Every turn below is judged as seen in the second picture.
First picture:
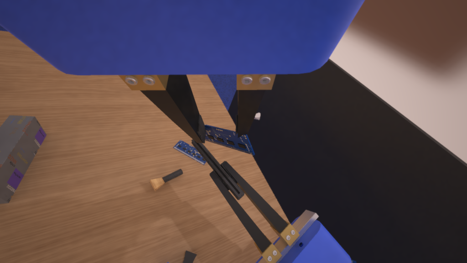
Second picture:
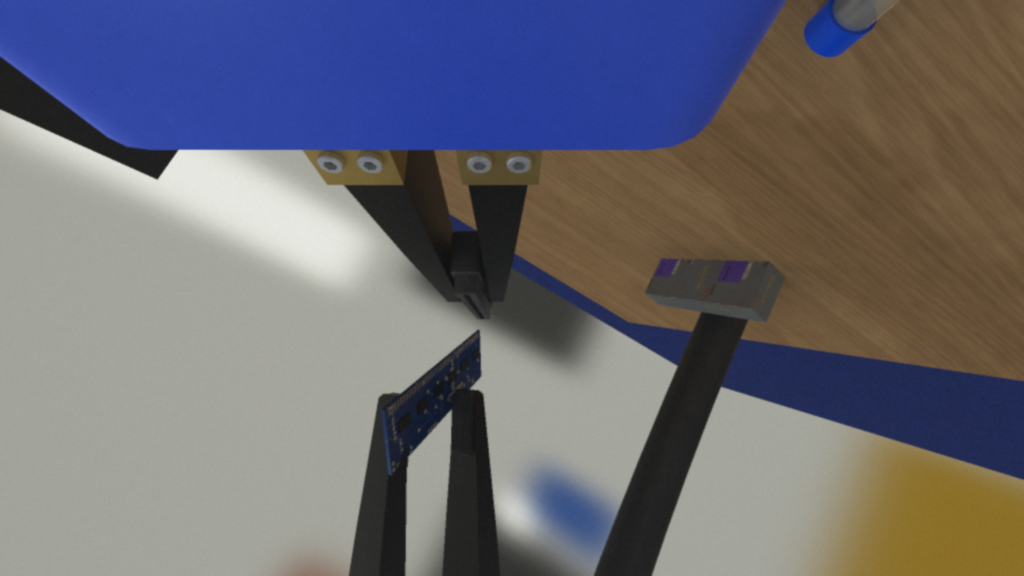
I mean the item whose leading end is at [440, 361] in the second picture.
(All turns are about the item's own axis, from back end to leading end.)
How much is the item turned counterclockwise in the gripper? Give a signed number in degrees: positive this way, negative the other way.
31
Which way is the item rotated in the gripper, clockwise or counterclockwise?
Counterclockwise
